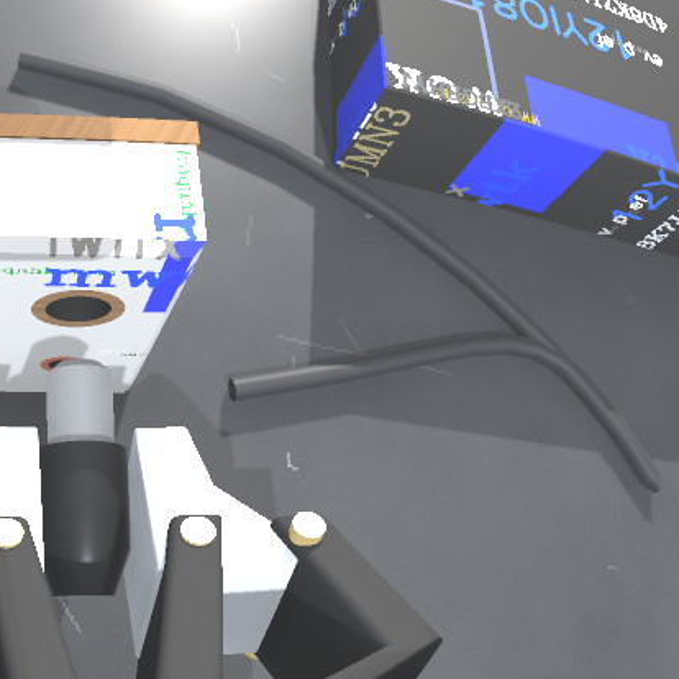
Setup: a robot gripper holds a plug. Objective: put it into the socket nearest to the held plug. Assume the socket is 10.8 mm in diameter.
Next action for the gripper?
It's lined up and straight, so push it straight in.
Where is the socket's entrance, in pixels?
(78, 309)
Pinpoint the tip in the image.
(79, 366)
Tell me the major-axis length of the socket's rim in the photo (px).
66 px
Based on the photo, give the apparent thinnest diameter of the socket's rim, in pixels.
26 px
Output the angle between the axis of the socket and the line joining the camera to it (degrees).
67°
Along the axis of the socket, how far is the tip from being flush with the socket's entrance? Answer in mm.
9.8 mm
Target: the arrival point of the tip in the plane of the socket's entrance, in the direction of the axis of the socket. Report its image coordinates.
(77, 309)
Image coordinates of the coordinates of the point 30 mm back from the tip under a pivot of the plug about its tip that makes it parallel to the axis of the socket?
(82, 554)
